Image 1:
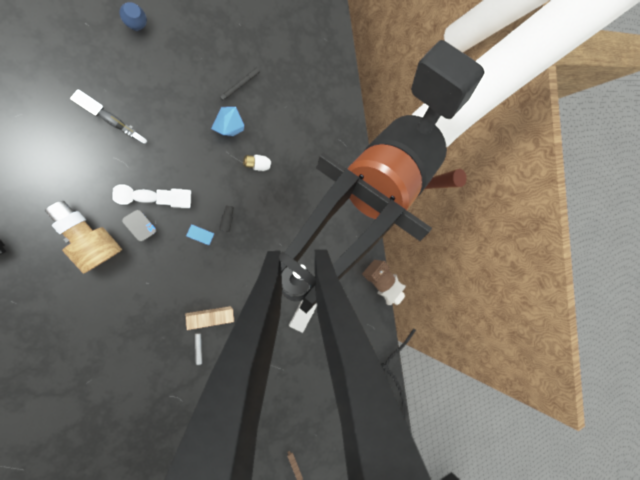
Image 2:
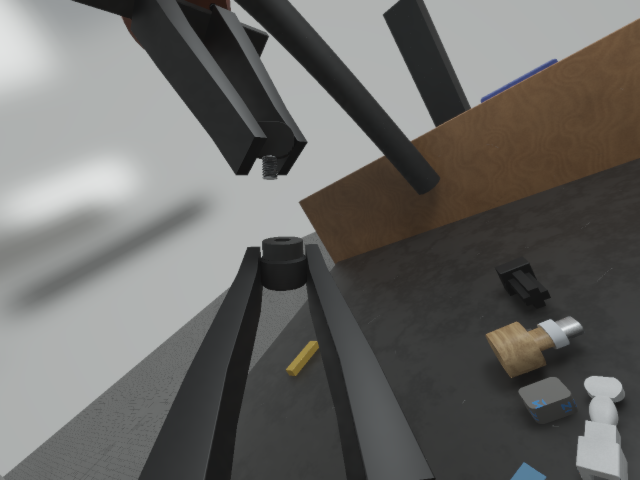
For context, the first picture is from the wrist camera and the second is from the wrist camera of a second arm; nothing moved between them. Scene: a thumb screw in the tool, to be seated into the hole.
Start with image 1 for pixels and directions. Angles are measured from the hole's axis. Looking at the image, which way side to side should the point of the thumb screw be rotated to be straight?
Left

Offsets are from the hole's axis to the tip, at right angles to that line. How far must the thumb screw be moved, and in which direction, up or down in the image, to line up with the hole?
2.6 mm up

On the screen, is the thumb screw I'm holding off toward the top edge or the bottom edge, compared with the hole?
bottom

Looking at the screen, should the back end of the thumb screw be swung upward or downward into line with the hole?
upward

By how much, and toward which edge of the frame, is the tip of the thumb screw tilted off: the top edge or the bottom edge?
6° toward the top edge
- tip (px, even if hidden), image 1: (301, 273)
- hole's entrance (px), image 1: (295, 279)
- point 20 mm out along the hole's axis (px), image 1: (295, 273)
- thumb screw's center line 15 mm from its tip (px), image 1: (298, 270)
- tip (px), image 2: (270, 178)
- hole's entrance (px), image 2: (282, 239)
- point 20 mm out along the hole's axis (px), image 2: (280, 201)
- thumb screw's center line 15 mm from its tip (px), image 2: (269, 148)
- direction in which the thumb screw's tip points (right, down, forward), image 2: [0.01, 1.00, 0.04]
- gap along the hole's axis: 31.4 mm
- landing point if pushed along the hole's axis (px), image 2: (273, 240)
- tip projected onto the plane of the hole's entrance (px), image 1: (301, 283)
